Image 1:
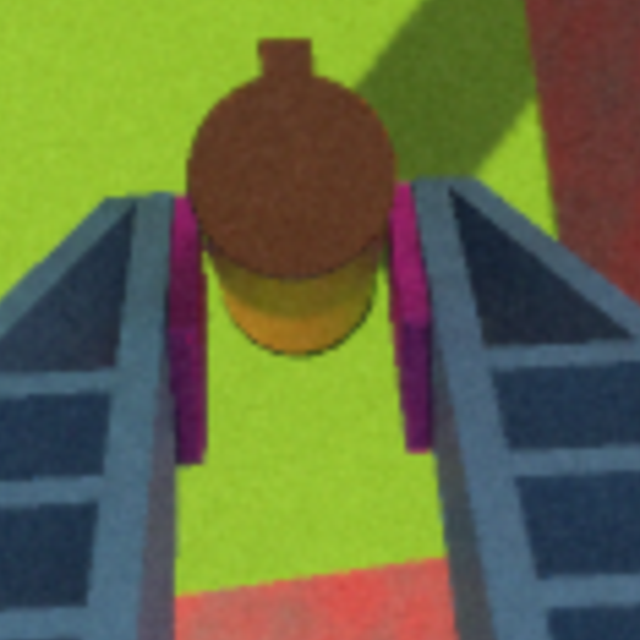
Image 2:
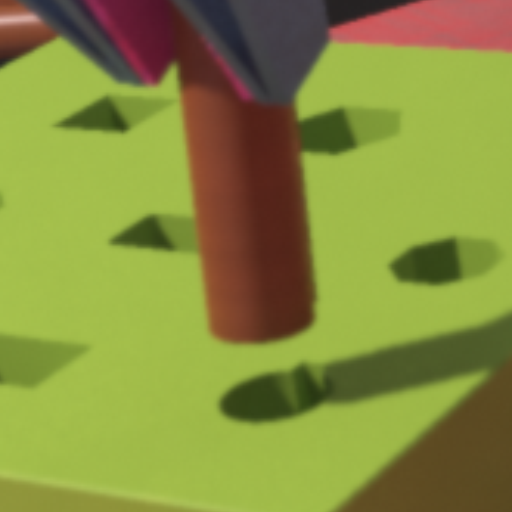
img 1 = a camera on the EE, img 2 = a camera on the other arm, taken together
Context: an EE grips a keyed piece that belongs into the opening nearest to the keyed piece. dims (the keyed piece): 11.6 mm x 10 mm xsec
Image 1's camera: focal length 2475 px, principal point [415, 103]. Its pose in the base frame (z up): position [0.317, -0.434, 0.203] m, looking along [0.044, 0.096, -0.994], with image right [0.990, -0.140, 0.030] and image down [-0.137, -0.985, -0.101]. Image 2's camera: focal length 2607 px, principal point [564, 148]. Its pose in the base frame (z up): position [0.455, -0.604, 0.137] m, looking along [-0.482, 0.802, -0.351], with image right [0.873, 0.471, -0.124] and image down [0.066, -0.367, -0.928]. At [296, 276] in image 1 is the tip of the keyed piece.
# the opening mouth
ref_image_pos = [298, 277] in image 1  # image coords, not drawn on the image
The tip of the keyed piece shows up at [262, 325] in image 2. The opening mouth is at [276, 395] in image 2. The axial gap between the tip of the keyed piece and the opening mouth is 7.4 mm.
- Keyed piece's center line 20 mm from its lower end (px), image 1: [295, 240]
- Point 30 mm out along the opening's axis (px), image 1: [289, 261]
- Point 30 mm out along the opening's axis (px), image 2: [221, 97]
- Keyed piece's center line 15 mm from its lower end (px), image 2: [244, 172]
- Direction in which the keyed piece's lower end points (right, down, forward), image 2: [0.07, 0.95, 0.31]
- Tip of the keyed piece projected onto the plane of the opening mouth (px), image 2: [275, 396]
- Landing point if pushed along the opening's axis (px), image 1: [298, 279]
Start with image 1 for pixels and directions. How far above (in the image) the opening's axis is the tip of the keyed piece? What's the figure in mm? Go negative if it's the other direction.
-0.1
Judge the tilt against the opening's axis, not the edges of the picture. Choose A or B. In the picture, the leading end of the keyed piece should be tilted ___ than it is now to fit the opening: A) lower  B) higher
B
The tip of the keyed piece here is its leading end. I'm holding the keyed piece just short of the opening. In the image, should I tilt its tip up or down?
Up
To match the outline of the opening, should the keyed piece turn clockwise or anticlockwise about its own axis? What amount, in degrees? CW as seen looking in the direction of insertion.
4.9° anticlockwise
